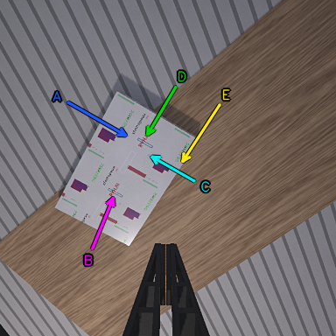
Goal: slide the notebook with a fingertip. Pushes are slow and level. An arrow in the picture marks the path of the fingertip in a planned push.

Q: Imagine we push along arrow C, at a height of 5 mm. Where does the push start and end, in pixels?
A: From [194, 181] to [152, 156]

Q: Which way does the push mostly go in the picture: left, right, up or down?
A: left

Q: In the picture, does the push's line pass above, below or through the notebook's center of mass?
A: Above it

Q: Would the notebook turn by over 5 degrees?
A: Yes.
